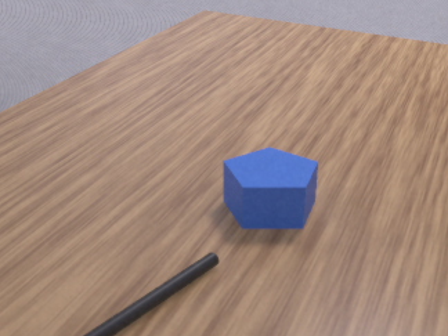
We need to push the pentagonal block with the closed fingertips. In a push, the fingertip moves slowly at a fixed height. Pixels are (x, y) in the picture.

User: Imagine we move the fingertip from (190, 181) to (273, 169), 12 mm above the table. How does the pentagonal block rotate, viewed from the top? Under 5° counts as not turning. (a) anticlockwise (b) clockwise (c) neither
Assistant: b
